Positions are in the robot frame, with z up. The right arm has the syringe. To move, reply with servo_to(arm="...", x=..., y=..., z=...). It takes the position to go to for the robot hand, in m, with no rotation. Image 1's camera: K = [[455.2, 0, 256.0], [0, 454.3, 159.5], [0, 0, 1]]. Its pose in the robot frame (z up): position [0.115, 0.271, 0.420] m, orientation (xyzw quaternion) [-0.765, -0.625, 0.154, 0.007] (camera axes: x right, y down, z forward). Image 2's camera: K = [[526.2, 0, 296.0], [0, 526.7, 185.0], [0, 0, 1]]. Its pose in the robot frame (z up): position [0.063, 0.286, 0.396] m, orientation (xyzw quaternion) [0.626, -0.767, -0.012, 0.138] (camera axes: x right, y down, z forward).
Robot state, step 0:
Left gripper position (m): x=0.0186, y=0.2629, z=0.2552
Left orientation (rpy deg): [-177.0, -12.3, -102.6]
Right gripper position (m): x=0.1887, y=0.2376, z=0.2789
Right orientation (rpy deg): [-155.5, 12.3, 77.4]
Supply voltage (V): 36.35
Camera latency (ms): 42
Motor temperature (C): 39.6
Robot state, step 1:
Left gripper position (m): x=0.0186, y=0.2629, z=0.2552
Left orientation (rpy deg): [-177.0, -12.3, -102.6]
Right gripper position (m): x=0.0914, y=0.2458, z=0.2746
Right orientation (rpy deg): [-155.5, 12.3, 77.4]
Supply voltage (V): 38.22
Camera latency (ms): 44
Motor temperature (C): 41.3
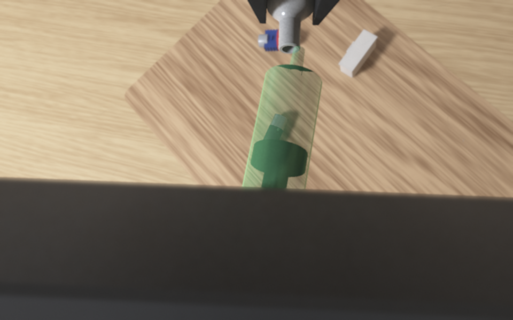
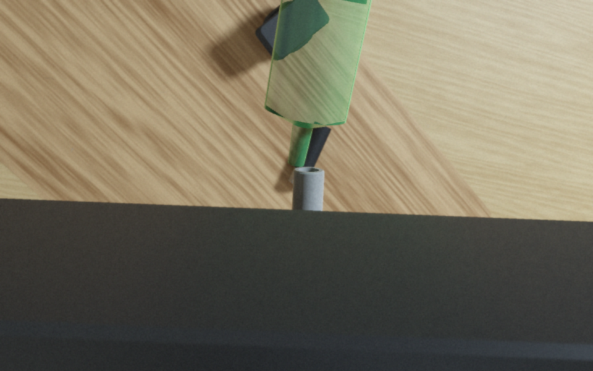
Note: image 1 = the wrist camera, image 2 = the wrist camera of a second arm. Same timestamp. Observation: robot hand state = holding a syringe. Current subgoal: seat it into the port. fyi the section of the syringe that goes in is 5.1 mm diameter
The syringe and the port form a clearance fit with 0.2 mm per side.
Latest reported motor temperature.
41.3 C
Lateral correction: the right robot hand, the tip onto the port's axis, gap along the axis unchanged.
servo_to(arm="right", x=0.0907, y=0.2415, z=0.2709)
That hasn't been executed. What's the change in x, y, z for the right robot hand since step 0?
x=-0.0973, y=0.0082, z=-0.0043
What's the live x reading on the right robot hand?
0.0914 m
